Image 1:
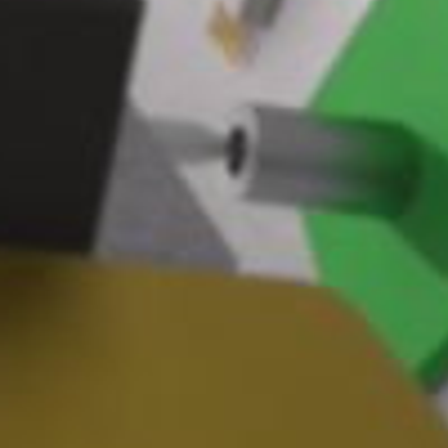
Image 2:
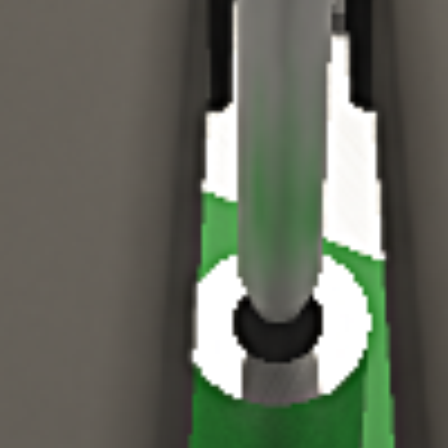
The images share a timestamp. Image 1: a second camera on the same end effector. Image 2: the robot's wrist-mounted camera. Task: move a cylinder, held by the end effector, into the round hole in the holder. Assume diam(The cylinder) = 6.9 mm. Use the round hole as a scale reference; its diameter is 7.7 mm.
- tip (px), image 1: [221, 148]
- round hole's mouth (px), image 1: [236, 150]
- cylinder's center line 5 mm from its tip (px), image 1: [188, 144]
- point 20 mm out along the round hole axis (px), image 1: [103, 133]
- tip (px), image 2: [278, 301]
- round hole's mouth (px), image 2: [278, 321]
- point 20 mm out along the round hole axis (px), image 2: [281, 147]
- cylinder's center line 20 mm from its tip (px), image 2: [282, 125]
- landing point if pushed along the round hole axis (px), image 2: [278, 319]
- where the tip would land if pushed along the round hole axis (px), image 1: [235, 150]
